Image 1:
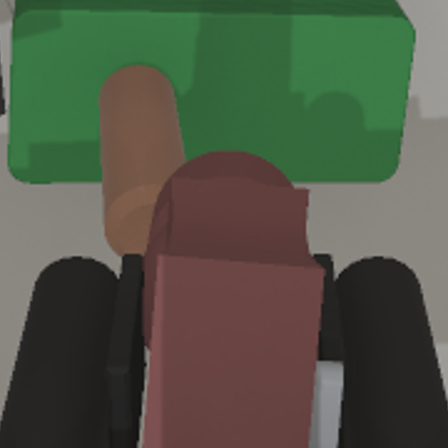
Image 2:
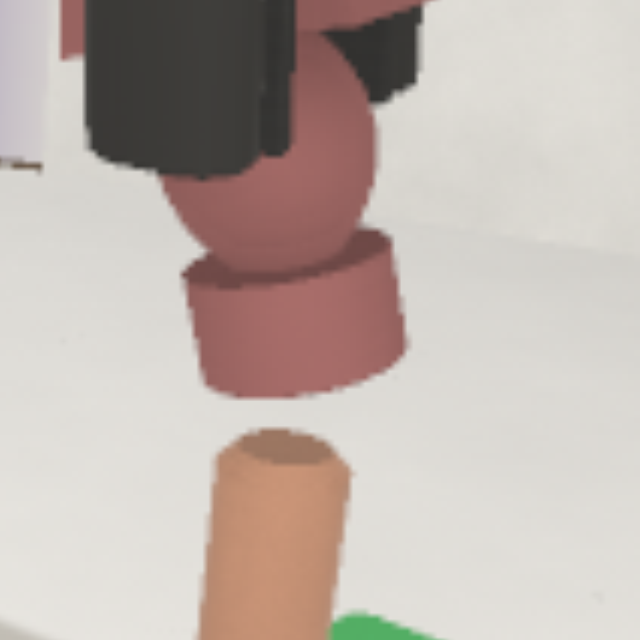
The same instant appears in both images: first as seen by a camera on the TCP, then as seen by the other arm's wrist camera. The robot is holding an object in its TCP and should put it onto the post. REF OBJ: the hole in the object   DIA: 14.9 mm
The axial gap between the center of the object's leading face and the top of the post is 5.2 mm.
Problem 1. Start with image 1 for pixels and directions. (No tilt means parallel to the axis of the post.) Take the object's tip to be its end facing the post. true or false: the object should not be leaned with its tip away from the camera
true
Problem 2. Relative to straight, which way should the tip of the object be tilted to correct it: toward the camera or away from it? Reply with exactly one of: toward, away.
toward
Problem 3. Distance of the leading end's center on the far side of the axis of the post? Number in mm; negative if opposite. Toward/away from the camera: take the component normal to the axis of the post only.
-2.7
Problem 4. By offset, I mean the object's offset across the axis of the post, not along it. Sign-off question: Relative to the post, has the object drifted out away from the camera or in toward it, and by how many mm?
In toward the camera, 2.7 mm
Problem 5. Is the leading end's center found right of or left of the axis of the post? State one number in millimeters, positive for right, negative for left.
11.3
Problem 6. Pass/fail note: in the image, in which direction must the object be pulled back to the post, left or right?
Left
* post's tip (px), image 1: (150, 232)
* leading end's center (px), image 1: (228, 223)
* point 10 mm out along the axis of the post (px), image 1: (155, 275)
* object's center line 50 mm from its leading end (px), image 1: (225, 407)
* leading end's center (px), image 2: (305, 362)
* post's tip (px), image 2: (285, 447)
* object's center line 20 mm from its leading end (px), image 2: (272, 177)
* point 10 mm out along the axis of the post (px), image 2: (296, 351)
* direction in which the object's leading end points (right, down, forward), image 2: [0.21, 0.93, 0.30]
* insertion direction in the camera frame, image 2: [-0.06, 0.94, 0.33]
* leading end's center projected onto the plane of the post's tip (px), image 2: (299, 409)
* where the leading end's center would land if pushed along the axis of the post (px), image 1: (223, 203)
